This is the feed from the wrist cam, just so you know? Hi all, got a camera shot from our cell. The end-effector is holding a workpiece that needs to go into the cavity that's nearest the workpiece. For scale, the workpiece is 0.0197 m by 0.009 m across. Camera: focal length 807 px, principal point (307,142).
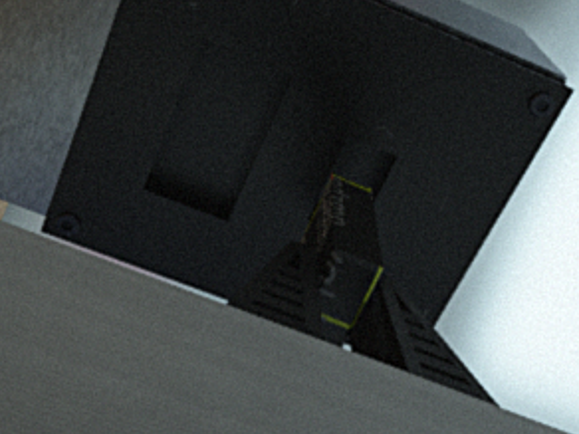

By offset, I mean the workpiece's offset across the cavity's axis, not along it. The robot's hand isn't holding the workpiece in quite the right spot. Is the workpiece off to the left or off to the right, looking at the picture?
It's off to the left.
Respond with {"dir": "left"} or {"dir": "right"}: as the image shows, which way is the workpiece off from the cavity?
{"dir": "left"}
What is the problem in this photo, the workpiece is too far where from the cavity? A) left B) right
A
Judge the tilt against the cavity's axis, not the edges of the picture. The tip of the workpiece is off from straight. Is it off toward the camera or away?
away
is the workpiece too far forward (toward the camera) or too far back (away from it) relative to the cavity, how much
too far back, 1 mm
